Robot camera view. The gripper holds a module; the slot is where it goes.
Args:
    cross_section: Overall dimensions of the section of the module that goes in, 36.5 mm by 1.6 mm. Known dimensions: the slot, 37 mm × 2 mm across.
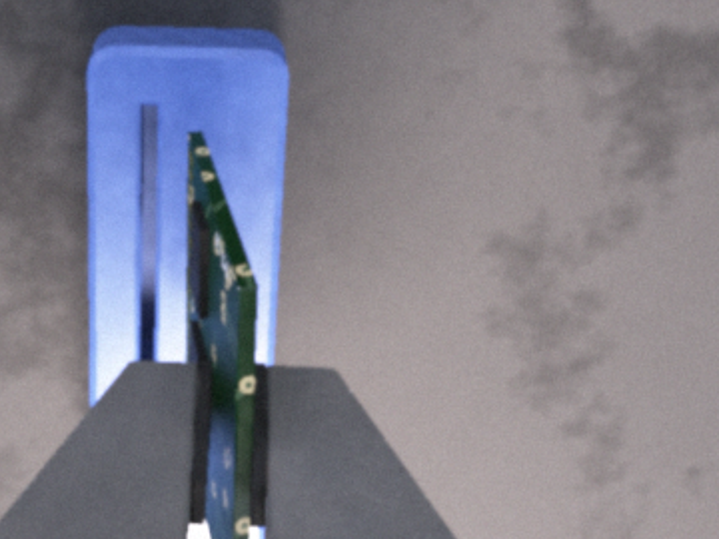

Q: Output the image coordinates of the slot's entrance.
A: (147, 244)
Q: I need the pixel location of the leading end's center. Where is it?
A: (192, 276)
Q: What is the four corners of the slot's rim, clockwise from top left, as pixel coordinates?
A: (140, 106), (157, 106), (154, 370), (138, 370)
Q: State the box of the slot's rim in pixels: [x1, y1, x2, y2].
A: [138, 106, 157, 370]
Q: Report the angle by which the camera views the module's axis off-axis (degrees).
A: 33
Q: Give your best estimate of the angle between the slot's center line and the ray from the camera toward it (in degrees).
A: 33
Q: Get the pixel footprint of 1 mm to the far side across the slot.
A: 7.1
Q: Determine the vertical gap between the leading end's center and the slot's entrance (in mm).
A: 6.6
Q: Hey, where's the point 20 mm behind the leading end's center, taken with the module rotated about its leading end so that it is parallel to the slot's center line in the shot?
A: (188, 400)
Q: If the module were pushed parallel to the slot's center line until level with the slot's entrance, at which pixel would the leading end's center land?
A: (193, 243)
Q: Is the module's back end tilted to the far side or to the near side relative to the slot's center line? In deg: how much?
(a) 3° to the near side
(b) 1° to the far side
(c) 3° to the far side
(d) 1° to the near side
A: a
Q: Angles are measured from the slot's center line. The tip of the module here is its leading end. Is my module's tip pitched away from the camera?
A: Yes.
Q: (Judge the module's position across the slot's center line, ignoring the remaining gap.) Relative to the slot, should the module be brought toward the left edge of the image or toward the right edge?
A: It should be brought toward the left edge.
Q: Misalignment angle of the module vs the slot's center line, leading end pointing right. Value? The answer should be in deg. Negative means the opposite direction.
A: -9
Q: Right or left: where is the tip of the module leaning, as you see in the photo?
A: left
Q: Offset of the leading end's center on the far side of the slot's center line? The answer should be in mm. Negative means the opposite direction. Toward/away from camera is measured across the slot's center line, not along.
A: -0.5
